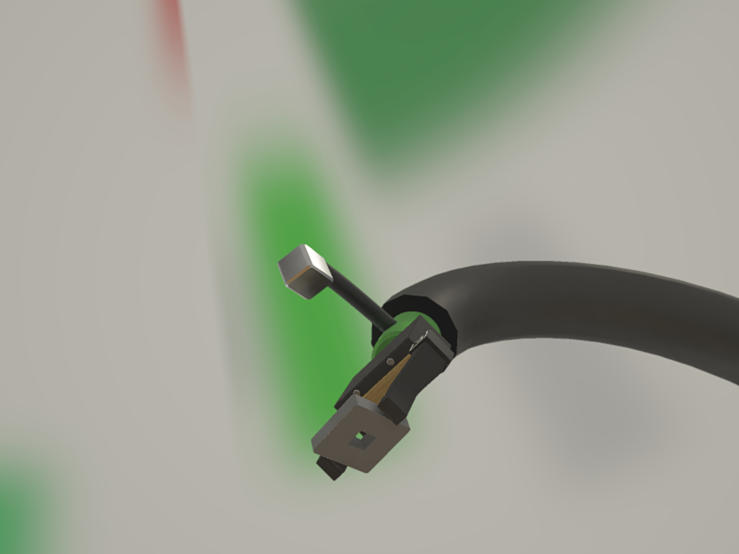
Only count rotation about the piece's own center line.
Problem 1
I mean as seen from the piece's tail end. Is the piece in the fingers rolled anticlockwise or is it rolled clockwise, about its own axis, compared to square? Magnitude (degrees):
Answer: clockwise, 5°

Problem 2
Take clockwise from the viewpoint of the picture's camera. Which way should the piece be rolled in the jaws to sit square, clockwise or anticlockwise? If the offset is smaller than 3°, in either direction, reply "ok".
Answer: clockwise

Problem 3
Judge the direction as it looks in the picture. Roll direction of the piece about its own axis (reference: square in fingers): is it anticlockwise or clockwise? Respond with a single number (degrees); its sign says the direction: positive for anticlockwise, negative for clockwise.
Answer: 5

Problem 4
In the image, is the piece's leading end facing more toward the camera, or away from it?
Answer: toward

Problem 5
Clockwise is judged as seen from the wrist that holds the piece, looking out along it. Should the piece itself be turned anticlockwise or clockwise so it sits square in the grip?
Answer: anticlockwise
